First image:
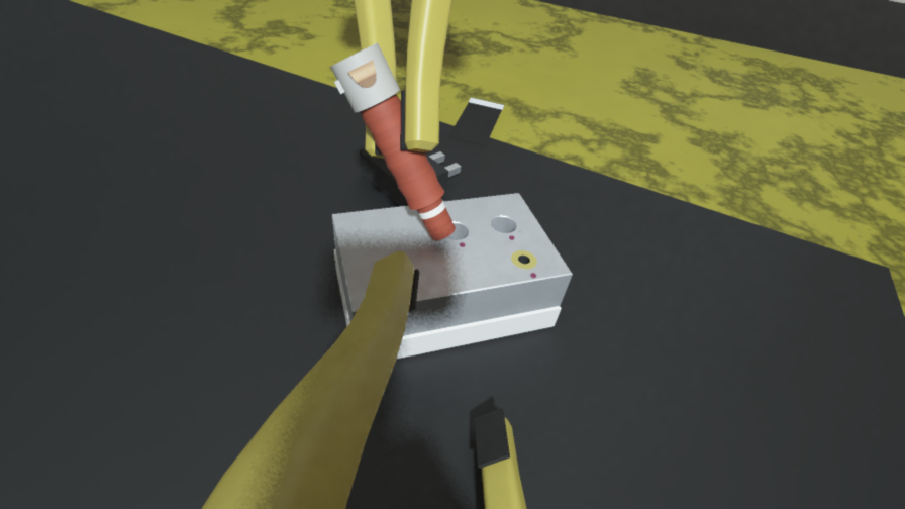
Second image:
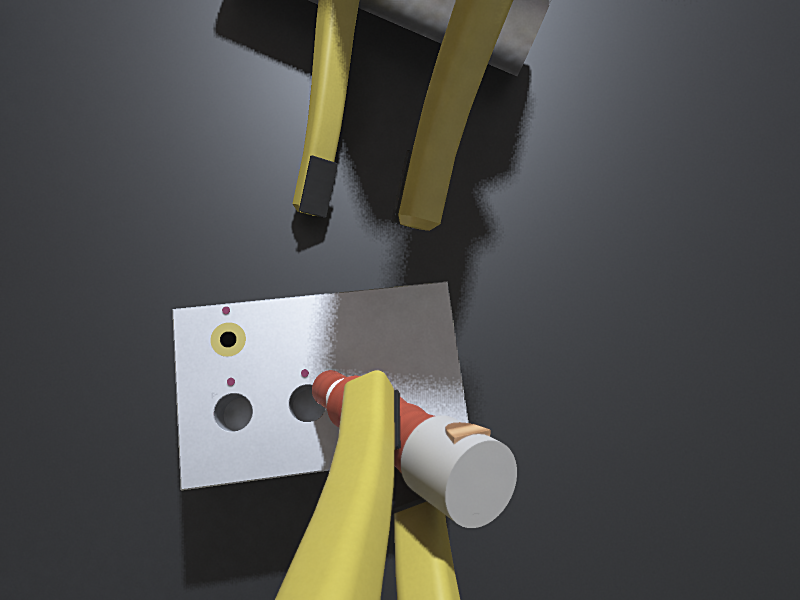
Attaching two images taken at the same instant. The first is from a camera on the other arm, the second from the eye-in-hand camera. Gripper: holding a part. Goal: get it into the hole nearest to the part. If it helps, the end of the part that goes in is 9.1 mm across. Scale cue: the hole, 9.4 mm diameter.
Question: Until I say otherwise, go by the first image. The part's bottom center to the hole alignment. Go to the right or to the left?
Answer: Right
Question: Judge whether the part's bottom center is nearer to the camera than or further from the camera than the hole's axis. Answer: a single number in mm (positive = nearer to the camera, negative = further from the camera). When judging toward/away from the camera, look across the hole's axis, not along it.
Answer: 5.0
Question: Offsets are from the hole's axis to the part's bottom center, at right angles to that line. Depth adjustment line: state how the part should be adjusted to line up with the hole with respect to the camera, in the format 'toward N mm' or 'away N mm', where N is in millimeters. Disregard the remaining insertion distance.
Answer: away 5.0 mm
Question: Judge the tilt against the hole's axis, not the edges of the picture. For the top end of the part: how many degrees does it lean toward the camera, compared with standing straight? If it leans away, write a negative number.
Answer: -14°
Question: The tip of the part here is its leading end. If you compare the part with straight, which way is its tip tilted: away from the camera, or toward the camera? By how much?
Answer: Toward the camera, 14 degrees
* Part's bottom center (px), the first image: [443, 233]
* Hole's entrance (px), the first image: [455, 230]
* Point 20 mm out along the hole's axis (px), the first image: [461, 184]
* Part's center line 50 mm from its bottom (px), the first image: [373, 94]
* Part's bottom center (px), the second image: [327, 387]
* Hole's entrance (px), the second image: [307, 403]
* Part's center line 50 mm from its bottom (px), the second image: [442, 458]
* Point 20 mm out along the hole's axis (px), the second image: [303, 397]
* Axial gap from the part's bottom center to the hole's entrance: 2.5 mm
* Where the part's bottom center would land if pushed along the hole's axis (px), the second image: [327, 388]
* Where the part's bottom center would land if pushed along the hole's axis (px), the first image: [443, 238]
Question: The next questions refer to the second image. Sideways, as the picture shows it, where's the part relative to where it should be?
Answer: Too far right
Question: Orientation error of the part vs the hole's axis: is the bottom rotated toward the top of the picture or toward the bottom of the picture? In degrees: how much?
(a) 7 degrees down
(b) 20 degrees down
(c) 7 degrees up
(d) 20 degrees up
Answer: d
